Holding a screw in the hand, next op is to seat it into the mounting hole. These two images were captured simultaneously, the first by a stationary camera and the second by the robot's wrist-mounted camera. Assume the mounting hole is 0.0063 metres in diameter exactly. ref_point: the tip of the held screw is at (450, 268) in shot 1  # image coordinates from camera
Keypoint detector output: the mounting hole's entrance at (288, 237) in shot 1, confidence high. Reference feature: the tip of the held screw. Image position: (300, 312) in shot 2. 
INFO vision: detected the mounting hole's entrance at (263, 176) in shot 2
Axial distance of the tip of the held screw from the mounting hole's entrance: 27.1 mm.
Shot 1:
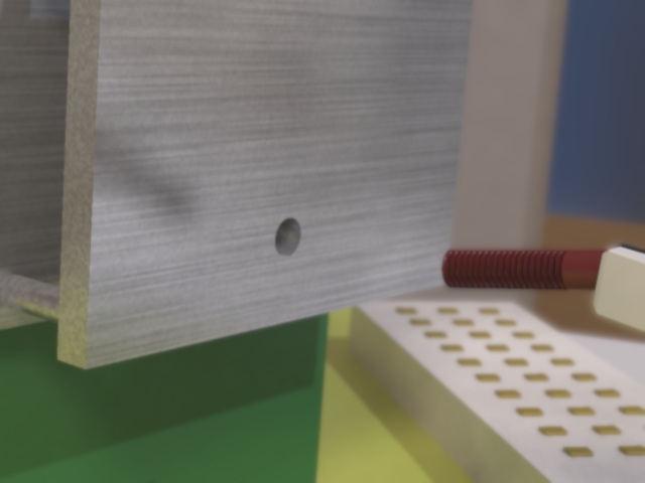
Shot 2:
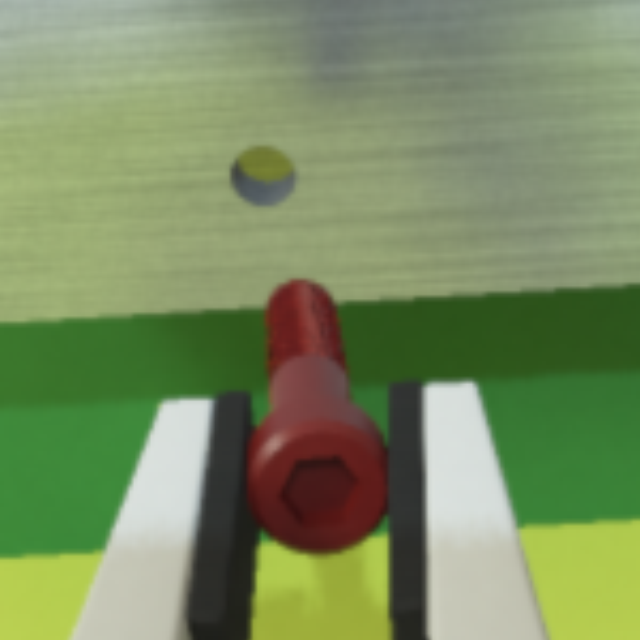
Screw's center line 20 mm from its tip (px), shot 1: (578, 269)
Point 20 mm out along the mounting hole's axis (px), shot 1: (391, 261)
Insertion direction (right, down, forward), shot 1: [-0.78, -0.18, 0.60]
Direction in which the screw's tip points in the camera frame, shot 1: [-0.84, 0.00, 0.55]
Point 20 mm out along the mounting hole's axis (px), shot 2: (247, 272)
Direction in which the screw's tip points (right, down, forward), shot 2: [-0.11, -0.30, 0.95]
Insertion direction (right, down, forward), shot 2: [-0.02, -0.47, 0.88]
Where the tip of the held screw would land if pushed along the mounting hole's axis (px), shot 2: (314, 176)
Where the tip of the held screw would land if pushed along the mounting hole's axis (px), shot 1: (307, 236)
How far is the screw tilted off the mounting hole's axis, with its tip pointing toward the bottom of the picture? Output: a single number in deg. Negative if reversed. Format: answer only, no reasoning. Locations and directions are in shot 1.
11
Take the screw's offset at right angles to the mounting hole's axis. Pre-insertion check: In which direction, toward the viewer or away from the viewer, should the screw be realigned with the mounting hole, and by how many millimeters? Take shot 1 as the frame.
Toward the viewer, 4.8 mm
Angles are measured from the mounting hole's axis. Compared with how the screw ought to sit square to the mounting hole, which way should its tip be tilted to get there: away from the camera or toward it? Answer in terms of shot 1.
Away from the camera
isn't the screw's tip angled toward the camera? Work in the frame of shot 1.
yes
